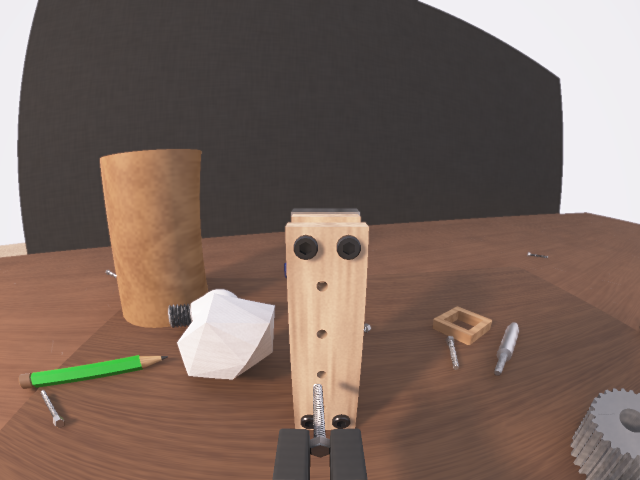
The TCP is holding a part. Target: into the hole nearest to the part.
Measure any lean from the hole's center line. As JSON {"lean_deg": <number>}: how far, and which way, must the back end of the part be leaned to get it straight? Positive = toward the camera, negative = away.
{"lean_deg": -6}
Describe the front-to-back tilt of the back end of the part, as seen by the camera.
Leaning toward the camera
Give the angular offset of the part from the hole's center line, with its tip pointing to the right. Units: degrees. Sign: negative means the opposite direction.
-2
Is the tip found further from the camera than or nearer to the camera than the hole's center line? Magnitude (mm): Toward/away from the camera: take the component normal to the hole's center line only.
Nearer, 1 mm
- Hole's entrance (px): (321, 374)
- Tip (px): (317, 387)
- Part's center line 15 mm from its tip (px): (318, 418)
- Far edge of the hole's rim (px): (321, 378)
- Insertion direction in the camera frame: [0.00, -0.23, 0.97]
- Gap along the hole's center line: 8 mm
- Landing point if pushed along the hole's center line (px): (317, 372)
